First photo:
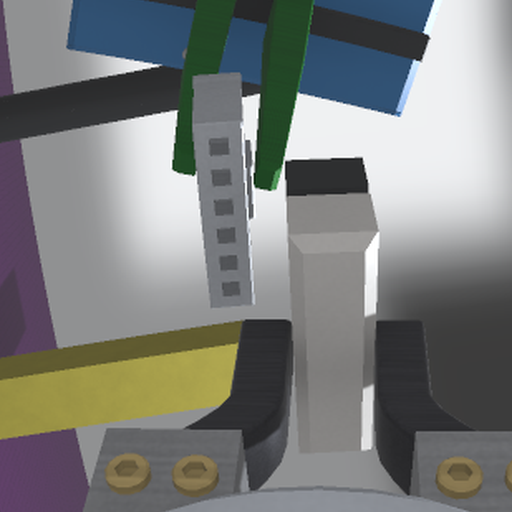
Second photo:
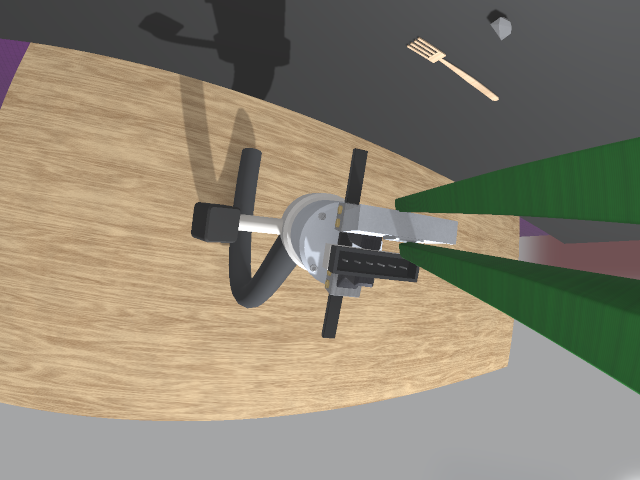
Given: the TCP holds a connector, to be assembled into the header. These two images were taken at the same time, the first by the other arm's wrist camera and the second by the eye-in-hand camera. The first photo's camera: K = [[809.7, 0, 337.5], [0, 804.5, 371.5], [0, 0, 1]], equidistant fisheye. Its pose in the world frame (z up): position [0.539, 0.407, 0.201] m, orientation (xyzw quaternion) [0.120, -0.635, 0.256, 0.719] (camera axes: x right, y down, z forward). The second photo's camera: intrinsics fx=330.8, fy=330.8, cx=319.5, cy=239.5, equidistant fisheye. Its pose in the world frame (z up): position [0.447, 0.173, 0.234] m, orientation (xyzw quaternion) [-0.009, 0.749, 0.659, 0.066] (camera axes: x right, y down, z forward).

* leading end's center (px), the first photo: [225, 221]
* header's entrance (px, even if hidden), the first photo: [325, 270]
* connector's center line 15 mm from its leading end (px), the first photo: [223, 182]
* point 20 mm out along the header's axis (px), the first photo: [319, 211]
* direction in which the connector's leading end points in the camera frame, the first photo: [0.13, 0.66, -0.74]
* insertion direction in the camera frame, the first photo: [0.07, 0.66, -0.74]
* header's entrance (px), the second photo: [379, 265]
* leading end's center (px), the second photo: [387, 227]
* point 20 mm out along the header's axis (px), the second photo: [397, 272]
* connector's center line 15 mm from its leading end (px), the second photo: [403, 226]
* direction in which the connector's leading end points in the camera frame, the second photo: [-0.21, 0.00, 0.98]
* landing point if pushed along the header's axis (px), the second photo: [377, 227]
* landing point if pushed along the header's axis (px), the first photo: [222, 257]
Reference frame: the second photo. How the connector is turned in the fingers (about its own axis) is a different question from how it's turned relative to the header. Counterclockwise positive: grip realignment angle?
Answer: +15°
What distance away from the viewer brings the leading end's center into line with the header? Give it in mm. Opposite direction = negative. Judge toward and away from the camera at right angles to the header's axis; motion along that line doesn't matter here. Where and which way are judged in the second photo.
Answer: 5
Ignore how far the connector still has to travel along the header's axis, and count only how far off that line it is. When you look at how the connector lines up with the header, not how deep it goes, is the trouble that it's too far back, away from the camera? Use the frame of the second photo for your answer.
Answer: No
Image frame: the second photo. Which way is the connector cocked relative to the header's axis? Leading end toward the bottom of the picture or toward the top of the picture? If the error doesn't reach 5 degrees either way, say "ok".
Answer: ok
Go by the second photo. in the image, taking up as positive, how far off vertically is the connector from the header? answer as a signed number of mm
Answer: +17 mm
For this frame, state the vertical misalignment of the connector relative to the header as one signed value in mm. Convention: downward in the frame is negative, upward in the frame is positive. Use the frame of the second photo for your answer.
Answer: +17 mm
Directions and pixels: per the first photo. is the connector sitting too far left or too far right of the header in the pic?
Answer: too far left
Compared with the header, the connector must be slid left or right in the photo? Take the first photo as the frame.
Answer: Right
